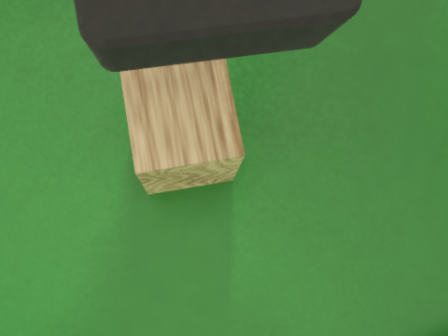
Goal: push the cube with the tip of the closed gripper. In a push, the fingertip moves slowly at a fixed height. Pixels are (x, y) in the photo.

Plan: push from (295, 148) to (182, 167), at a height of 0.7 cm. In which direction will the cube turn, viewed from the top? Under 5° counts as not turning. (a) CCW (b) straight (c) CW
c
